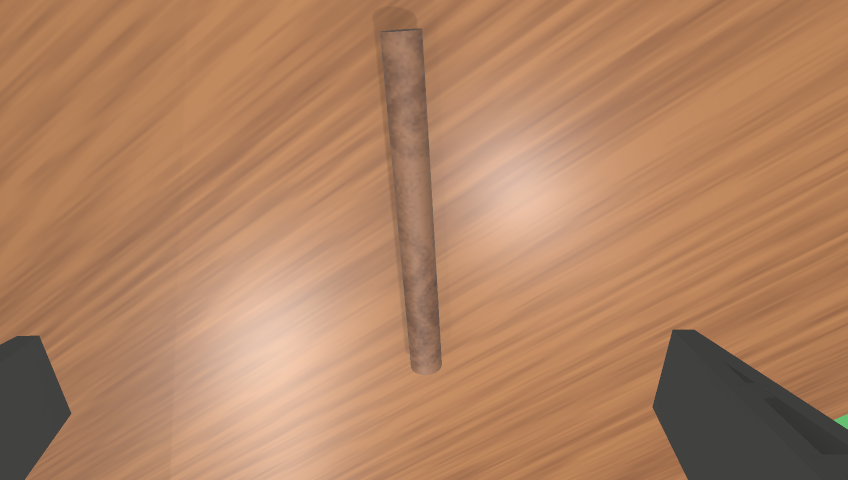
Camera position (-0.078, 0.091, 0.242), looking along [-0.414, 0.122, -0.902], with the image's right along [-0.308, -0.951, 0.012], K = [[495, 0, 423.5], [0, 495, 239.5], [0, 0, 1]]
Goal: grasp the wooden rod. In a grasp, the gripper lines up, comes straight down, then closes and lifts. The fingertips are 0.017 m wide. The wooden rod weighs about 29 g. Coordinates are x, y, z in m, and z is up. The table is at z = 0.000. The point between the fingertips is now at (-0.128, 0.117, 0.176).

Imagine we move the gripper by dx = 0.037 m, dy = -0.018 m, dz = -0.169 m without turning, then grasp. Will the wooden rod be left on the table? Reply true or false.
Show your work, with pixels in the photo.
Open fingertips: (292, 42) and (523, 41)
Their height above the table: 0.007 m
Way in: clear.
The fingers overlap it by 0.011 m from their tips.
Width at the pads: 0.018 m
Once gripped, the pads press on it head-on.
Weight: about 29 g
Center of mass: (415, 223), 0.087 m horizontally from the middle of where it's gripped
The pads can hold that.
Answer: false
